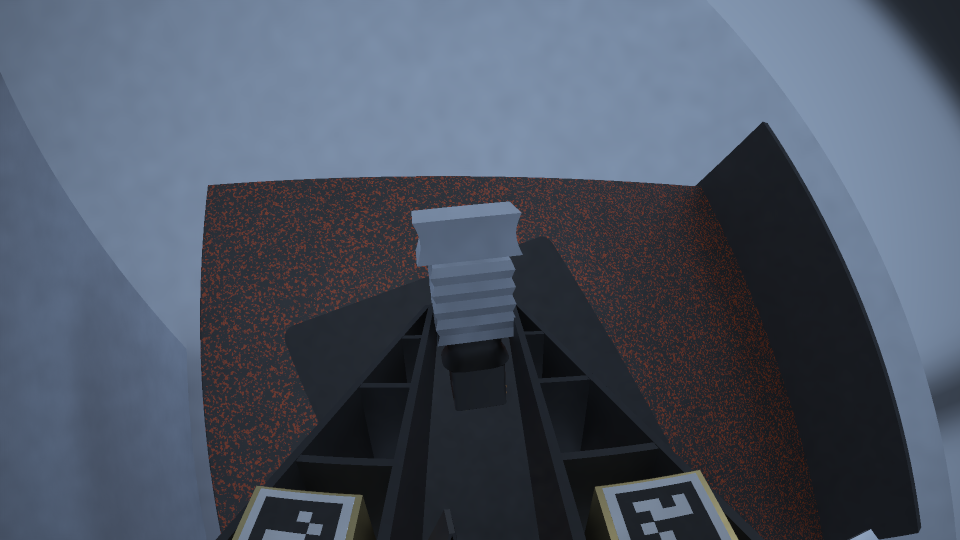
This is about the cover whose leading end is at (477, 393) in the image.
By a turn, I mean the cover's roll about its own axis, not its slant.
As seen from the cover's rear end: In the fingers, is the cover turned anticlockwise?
yes
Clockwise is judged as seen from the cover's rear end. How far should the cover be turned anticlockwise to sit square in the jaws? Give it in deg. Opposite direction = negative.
-7
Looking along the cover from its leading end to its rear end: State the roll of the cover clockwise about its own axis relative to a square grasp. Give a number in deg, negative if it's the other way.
7
